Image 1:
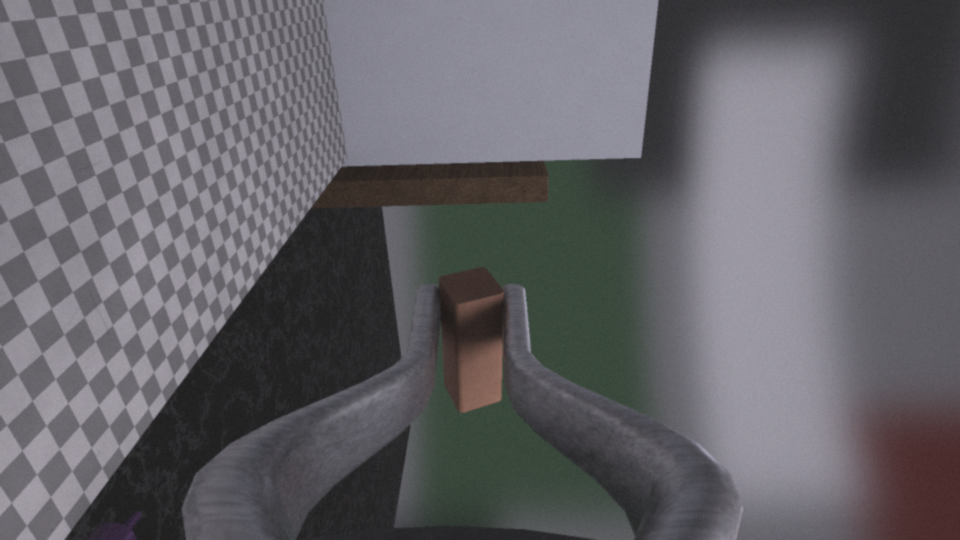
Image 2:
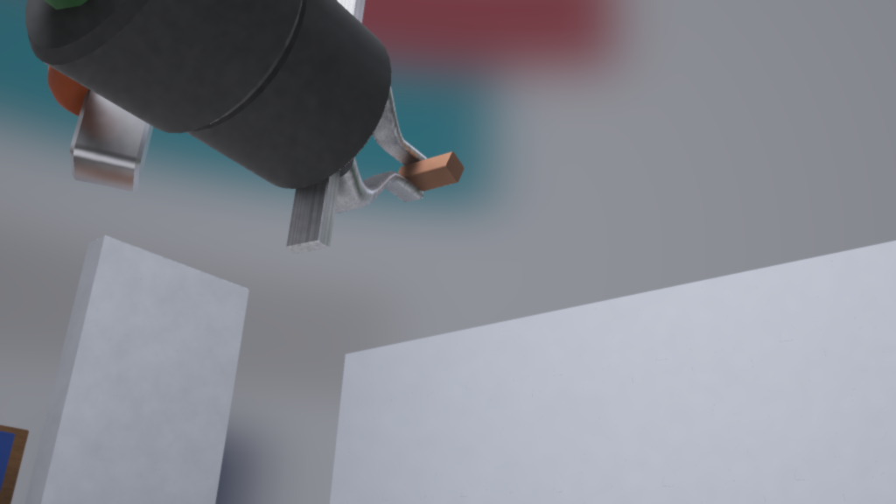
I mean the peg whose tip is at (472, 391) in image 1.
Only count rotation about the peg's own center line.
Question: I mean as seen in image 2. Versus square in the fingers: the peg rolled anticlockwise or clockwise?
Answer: clockwise
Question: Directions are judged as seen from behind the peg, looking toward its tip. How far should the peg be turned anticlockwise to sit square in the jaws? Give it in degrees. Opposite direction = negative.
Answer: -23.1
